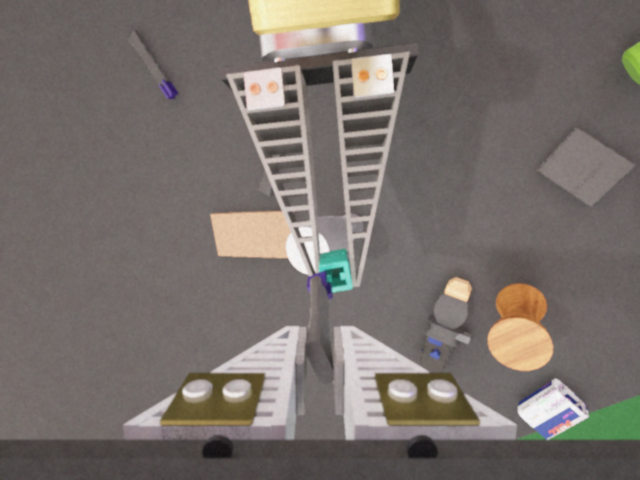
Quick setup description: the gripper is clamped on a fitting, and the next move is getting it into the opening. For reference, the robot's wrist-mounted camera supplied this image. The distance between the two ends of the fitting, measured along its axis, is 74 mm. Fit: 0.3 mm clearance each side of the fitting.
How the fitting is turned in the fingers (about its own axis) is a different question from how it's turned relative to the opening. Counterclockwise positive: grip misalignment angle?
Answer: +23°
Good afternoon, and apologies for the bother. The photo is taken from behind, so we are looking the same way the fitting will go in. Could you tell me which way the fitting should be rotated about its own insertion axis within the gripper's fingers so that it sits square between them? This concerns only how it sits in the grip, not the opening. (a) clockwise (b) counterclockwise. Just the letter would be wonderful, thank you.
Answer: a
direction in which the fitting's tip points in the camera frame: [0.00, -0.20, 0.98]
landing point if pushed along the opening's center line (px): (320, 280)
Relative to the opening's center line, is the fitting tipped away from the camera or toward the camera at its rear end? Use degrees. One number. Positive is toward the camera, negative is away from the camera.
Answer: +2
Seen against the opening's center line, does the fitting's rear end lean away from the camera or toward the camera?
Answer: toward
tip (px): (320, 281)
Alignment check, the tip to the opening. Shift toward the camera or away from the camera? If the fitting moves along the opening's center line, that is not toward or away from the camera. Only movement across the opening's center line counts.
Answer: toward
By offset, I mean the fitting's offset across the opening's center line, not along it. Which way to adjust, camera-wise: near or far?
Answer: Near.
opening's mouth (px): (335, 277)
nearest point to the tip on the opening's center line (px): (335, 278)
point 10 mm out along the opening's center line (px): (335, 285)
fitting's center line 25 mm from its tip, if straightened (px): (317, 302)
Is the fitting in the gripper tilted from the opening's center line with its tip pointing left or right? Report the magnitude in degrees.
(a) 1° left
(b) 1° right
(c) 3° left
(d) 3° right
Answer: c
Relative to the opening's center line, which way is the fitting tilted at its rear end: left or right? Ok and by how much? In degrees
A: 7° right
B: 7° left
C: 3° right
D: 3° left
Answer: C
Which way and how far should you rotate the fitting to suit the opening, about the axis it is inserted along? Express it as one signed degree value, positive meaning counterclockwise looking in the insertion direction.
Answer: -12°
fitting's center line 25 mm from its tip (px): (320, 300)
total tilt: 3°
